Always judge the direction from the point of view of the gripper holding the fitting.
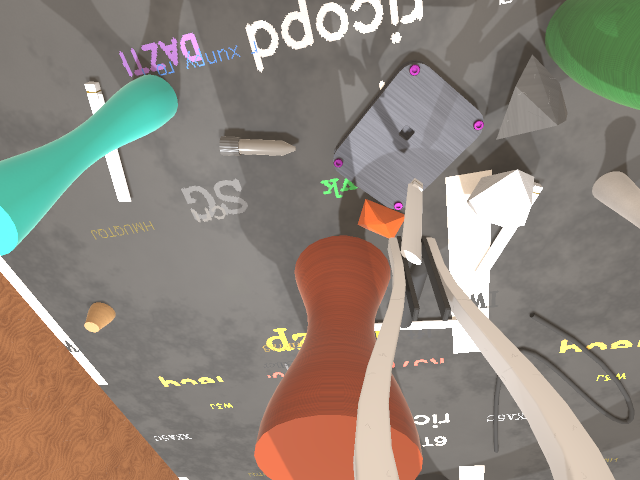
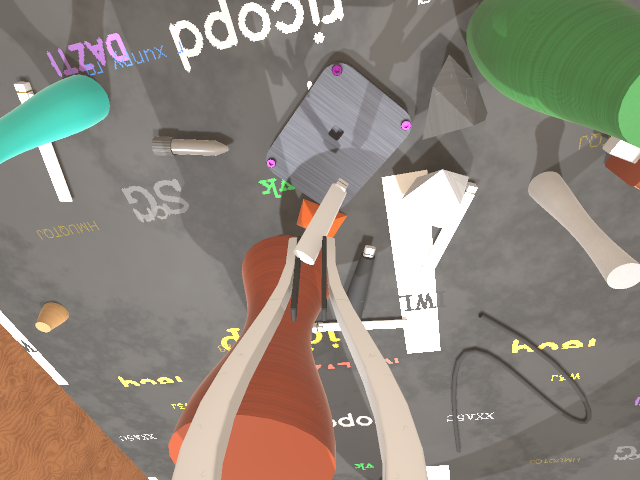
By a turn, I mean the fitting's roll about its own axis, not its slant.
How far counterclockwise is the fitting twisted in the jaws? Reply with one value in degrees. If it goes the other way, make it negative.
-32
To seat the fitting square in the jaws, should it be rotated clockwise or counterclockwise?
Counterclockwise
